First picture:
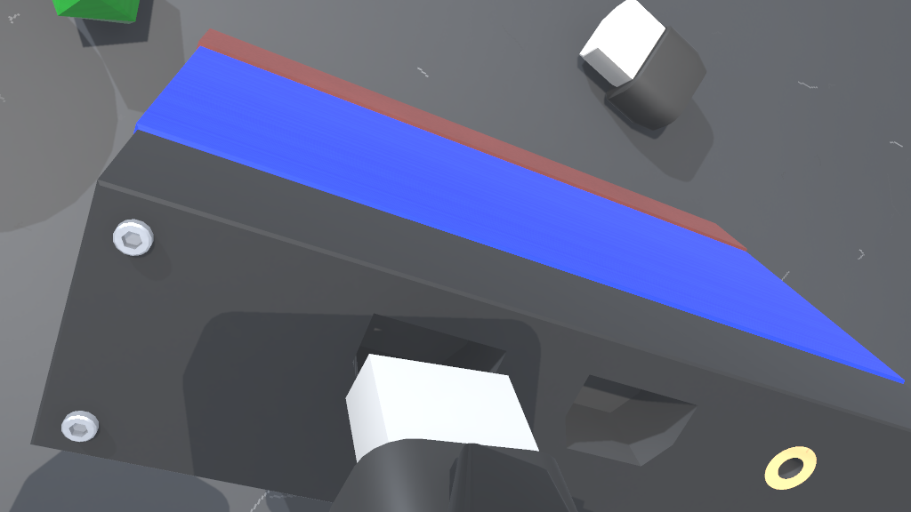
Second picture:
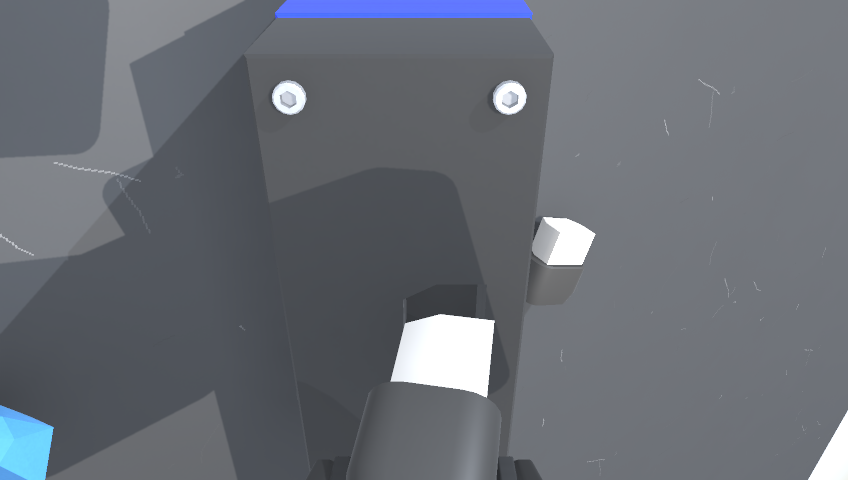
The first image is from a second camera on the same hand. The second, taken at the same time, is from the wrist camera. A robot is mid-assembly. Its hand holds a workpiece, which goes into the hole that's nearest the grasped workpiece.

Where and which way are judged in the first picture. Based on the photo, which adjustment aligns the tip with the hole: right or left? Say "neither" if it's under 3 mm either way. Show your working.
Tip at (420, 398), hole at (423, 371)
Gap along the axis ≈ 7.7 mm
Pushed straight in, it lands at (413, 365)
Its miss has a component of 8.9 px left
Scale that way ≈ 7.06 px/mm
Offset = 8.9 / 7.06 = 1.3 mm
So: neither

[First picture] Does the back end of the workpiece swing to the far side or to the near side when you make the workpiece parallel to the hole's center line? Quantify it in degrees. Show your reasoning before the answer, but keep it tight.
If it were straight, the workpiece would be seen about 37° from end-on
It's seen about 51° from end-on
Its back end leans 51 - 37 = 14° to the far side, so its tip points to the near side
So: 14 degrees to the near side

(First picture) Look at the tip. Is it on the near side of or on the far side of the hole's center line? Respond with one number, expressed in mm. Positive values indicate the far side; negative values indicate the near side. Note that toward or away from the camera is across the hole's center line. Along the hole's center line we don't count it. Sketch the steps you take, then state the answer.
The first picture: tip at (420, 398), hole at (423, 371)
The second picture: tip at (448, 356), hole at (443, 332)
Let g be the gap along the axis, d the offset away from the first picture's camera, and s the offset to the right in the first picture
s ≈ -1.3 mm
In the first picture it looks 3.3 mm out along the axis: 0.58 g + 0.81 d + 0.01 s = 3.3
In the second picture it looks 0.6 mm across the axis (right is positive): -0.87 d + 0.49 s = 0.6
Solving: g = 7.7 mm, d = -1.4 mm
So: -1.4

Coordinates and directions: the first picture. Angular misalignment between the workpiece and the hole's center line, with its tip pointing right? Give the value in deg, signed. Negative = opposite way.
-3

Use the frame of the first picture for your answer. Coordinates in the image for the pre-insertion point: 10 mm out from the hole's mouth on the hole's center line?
(433, 415)

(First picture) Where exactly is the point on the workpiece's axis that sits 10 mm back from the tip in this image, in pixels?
(437, 461)

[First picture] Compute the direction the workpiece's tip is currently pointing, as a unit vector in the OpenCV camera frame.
[-0.25, -0.61, 0.75]

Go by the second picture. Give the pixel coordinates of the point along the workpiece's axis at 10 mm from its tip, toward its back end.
(438, 410)

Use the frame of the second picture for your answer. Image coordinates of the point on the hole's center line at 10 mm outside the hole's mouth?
(445, 375)

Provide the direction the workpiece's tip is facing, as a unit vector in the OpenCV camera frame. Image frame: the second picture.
[0.17, -0.66, 0.73]

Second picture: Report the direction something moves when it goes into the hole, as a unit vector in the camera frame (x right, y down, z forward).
[0.00, -0.53, 0.85]

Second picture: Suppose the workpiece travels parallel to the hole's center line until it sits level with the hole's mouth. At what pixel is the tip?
(446, 324)

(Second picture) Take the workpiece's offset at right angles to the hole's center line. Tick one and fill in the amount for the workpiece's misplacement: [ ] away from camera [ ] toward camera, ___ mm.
Toward camera, 1.8 mm

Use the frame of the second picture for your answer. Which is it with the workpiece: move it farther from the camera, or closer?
Move it farther from the camera, 1.8 mm.
